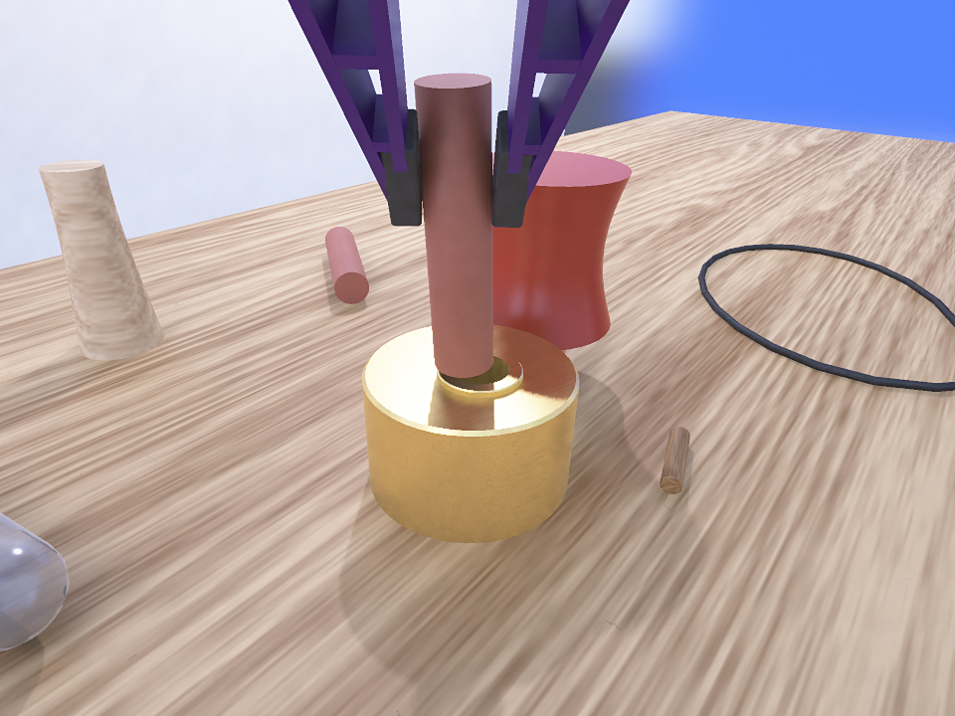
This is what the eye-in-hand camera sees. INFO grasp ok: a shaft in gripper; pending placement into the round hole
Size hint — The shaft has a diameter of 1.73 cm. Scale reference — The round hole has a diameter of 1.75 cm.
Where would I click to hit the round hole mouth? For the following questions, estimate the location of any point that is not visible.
[480, 368]

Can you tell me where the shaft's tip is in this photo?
[464, 360]

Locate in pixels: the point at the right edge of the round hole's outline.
[509, 369]

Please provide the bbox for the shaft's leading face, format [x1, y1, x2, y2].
[434, 344, 493, 377]

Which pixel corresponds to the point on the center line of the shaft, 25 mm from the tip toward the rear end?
[460, 283]

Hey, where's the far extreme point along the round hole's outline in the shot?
[480, 354]

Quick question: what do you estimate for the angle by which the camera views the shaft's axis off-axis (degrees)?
55

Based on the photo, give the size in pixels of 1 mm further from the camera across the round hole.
1.7

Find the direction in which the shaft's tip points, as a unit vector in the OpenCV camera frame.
[0.02, 0.82, 0.57]

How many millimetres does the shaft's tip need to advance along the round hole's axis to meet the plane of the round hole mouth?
2.7 mm

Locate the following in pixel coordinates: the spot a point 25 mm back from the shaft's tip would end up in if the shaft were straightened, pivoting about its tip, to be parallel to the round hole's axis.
[465, 280]

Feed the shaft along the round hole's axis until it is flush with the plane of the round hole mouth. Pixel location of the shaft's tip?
[463, 368]

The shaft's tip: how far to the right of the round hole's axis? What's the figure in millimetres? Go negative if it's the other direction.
-4.7

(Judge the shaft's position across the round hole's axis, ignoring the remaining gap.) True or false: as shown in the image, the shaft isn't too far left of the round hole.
False

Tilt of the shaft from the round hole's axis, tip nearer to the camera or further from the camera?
Further

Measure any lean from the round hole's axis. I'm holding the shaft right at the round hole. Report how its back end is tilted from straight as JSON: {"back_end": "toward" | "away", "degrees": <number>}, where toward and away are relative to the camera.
{"back_end": "toward", "degrees": 5}

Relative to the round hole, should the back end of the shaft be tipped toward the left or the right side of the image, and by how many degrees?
Toward the right side, 2 degrees

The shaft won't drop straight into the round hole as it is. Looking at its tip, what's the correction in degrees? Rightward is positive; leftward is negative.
-2°
